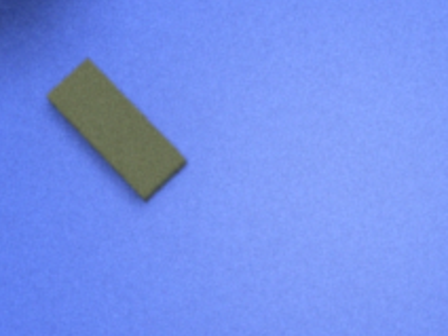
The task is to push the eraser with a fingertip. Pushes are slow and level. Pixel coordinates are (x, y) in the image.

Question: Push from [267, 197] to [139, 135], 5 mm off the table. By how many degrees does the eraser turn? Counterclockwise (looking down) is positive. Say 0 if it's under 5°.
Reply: 0
